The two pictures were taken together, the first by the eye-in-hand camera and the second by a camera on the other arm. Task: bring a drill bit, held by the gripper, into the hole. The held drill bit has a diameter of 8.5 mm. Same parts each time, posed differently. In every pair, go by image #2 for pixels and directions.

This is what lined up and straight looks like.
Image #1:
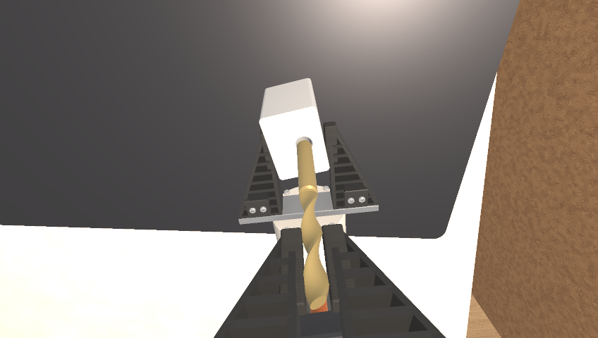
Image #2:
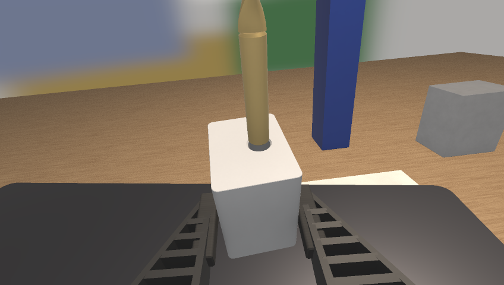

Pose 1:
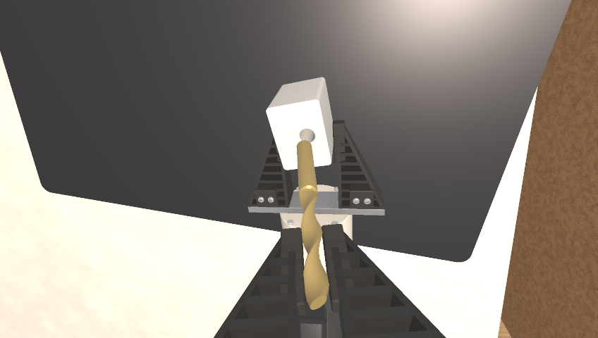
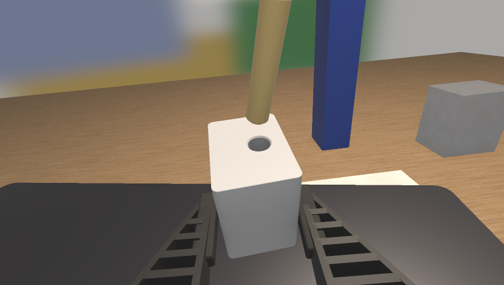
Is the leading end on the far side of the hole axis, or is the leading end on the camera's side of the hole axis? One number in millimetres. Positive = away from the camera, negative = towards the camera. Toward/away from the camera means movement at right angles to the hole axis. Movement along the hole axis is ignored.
-0.1
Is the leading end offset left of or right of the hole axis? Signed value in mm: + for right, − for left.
-0.2
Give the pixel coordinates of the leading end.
(257, 119)
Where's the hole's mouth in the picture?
(258, 143)
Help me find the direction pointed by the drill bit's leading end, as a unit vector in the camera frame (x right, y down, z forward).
[-0.11, 0.75, 0.66]

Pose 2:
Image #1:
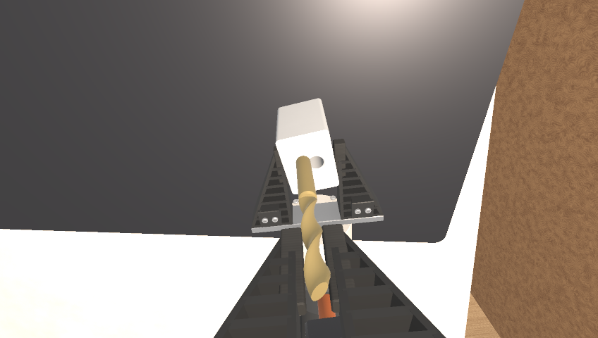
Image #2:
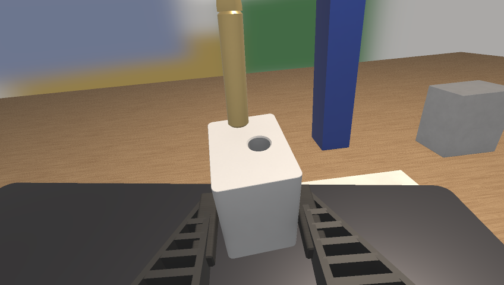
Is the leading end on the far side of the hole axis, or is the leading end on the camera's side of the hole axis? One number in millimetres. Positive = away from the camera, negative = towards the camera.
6.3
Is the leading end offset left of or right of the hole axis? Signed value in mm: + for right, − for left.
-7.7
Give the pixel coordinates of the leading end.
(238, 124)
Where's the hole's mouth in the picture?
(258, 143)
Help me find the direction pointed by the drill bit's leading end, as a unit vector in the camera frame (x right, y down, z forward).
[0.04, 0.88, 0.46]

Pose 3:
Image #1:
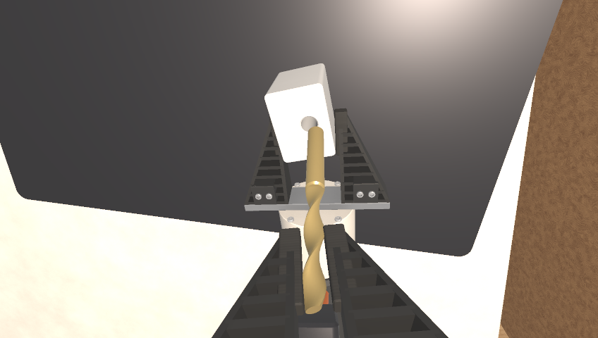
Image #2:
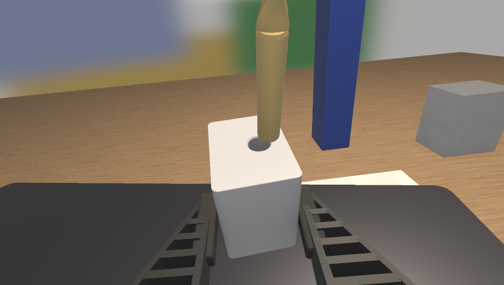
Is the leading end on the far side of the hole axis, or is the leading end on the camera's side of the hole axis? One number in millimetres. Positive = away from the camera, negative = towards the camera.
-1.9
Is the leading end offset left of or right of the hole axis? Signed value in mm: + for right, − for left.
3.9
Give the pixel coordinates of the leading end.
(268, 135)
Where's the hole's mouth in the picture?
(258, 143)
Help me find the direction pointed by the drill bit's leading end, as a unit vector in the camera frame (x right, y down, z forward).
[0.03, 0.64, 0.77]

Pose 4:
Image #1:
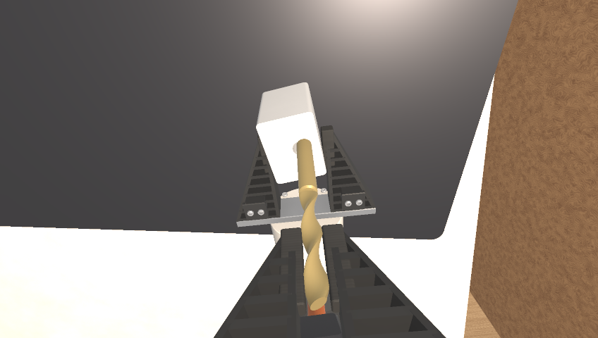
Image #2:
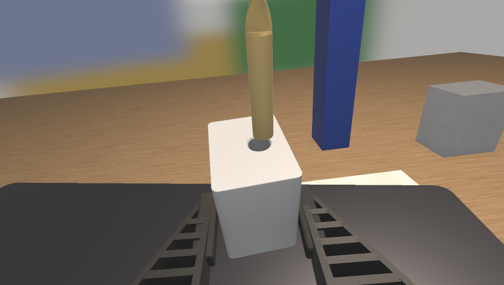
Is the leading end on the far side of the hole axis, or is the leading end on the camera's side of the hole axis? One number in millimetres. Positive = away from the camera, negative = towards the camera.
3.7
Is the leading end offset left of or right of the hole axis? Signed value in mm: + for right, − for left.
1.9
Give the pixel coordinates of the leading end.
(263, 135)
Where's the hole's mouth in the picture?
(258, 143)
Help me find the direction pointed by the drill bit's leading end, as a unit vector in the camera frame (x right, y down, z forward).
[0.06, 0.78, 0.62]

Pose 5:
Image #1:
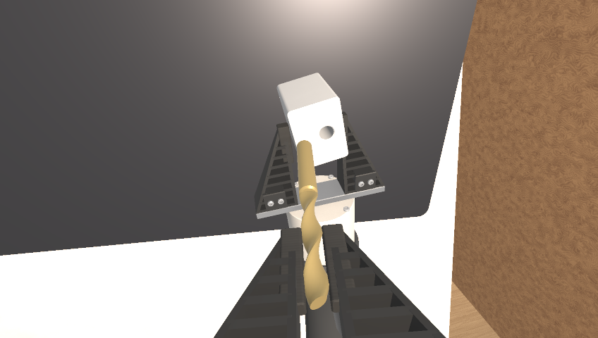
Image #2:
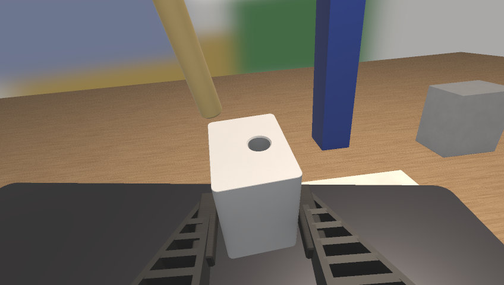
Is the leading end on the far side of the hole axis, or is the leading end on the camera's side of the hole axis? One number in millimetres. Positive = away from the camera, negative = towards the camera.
4.3
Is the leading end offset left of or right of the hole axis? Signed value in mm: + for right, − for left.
-16.8
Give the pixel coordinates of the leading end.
(212, 113)
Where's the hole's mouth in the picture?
(258, 143)
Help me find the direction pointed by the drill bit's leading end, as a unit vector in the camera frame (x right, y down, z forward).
[0.23, 0.77, 0.59]
